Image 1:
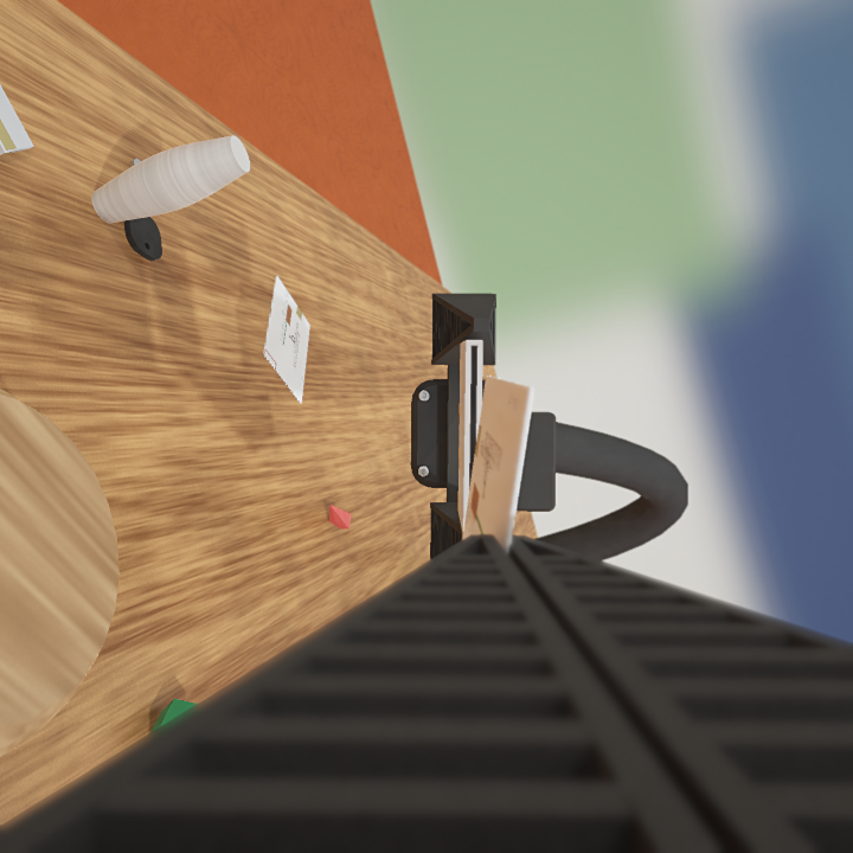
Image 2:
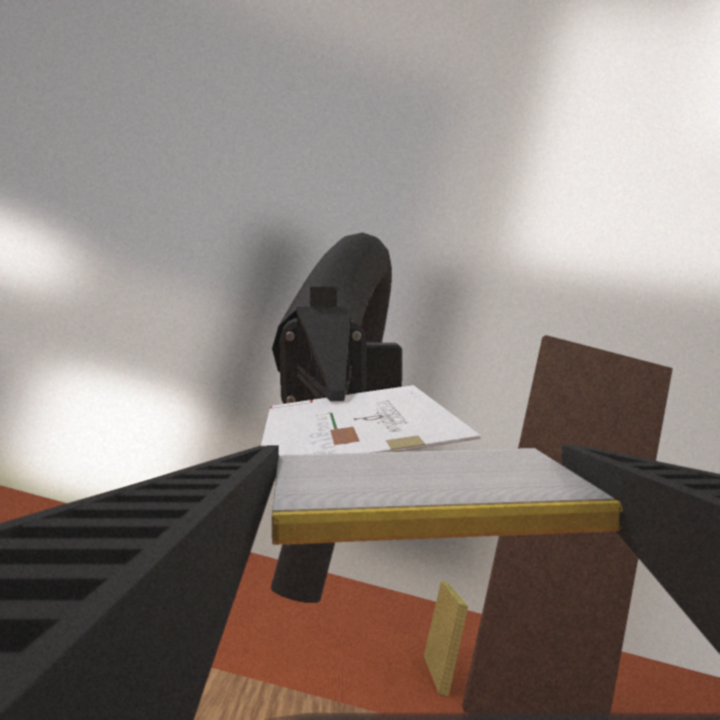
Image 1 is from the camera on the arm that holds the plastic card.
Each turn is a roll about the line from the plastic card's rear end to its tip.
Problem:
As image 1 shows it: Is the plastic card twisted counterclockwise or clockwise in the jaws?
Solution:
clockwise
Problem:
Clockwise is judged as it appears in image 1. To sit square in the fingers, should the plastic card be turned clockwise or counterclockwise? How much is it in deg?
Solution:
counterclockwise, 7°
